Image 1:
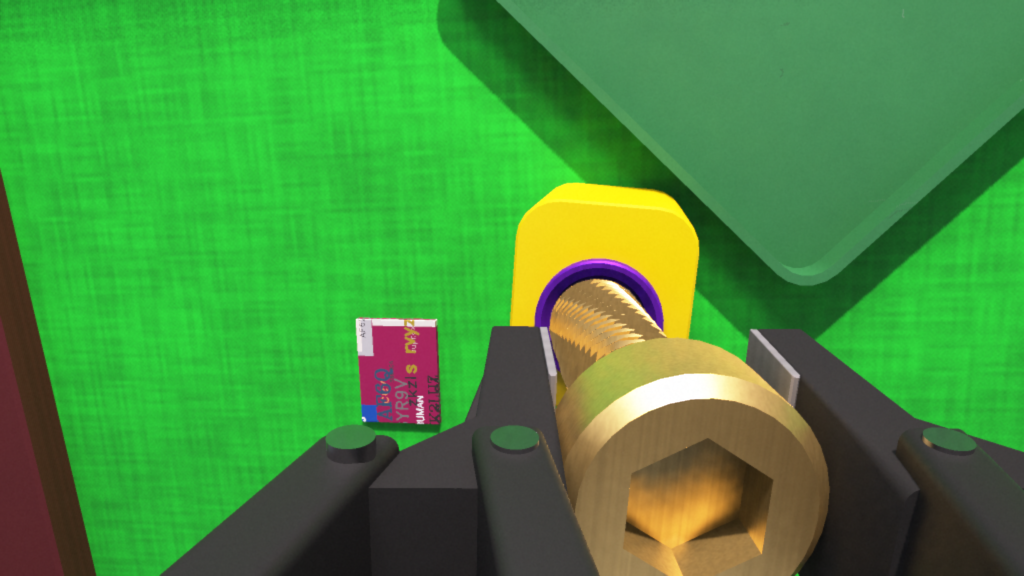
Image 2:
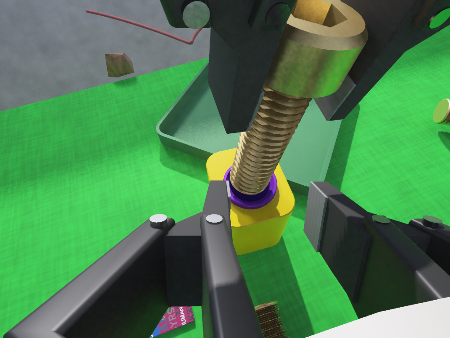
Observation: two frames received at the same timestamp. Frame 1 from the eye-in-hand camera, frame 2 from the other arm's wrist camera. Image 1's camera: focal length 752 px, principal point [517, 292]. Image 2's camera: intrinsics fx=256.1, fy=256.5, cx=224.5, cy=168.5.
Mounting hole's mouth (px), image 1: [598, 324]
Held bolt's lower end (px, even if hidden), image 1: [594, 323]
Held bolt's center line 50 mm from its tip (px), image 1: [643, 414]
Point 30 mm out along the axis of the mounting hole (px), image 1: [591, 368]
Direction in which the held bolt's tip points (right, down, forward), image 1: [-0.04, -0.23, 0.97]
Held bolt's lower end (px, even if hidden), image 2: [248, 178]
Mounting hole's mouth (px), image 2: [250, 181]
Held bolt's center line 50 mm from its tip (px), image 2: [279, 99]
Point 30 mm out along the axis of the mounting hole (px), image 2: [253, 144]
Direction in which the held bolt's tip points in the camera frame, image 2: [-0.14, 0.58, 0.80]
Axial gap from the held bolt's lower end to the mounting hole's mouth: 2 mm
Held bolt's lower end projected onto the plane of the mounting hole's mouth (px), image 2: [248, 180]
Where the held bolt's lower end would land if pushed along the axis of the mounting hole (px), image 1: [595, 320]

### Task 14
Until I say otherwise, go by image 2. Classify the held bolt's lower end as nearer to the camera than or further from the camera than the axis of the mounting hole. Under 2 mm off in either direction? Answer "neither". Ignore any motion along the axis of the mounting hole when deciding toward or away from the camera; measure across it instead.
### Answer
neither

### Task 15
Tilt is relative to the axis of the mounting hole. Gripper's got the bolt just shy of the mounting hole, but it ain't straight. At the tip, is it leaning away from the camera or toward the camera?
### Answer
Toward

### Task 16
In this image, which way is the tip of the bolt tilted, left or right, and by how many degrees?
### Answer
Left, 9.9 degrees

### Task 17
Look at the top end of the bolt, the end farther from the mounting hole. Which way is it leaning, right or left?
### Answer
Right

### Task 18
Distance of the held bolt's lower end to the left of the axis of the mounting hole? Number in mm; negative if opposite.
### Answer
1

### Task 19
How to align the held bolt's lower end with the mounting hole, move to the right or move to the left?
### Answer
Right

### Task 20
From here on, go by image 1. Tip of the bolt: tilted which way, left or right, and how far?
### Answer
10.6° to the left

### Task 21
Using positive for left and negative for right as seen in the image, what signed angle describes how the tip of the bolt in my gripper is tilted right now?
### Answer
10.6°

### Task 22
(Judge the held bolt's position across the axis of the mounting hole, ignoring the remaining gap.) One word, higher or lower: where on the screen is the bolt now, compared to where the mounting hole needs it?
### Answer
higher

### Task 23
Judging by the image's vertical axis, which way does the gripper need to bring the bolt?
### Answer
Down
